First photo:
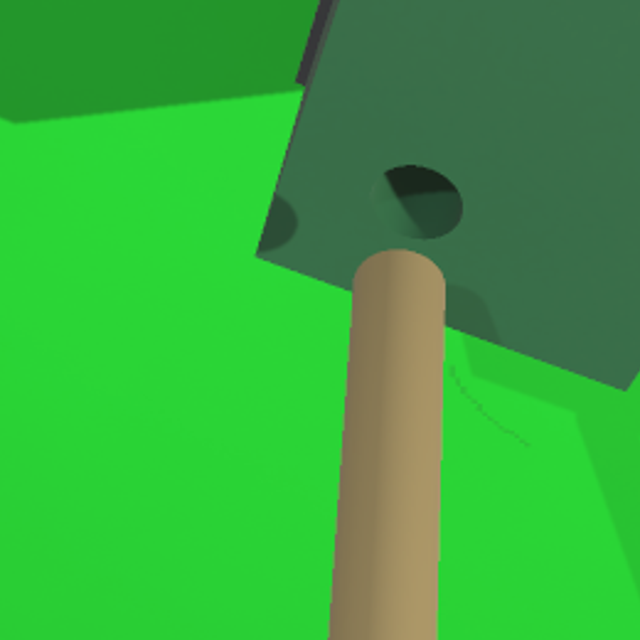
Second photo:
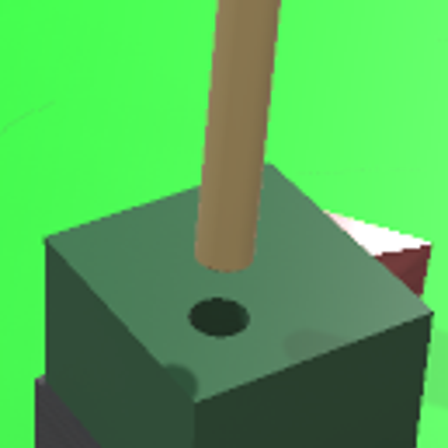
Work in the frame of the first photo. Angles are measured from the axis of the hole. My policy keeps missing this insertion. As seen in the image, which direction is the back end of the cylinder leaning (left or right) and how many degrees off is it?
Right, 7 degrees
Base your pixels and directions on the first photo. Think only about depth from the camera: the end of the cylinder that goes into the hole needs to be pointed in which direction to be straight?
Toward the camera
